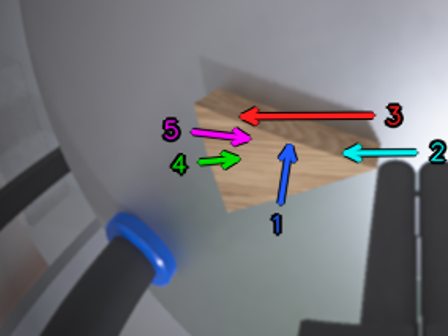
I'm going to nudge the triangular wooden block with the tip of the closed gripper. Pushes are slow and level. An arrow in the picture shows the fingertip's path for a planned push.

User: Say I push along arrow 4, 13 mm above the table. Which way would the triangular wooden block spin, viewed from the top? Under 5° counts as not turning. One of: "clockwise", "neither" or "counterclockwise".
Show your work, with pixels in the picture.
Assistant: The push goes from (200, 162) to (236, 158).
In the picture, it goes mostly right.
The center of mass is at (266, 154).
The push's line passes through the center of mass.
Pushing right, through the center of mass, slides it with almost no turn.
Answer: neither
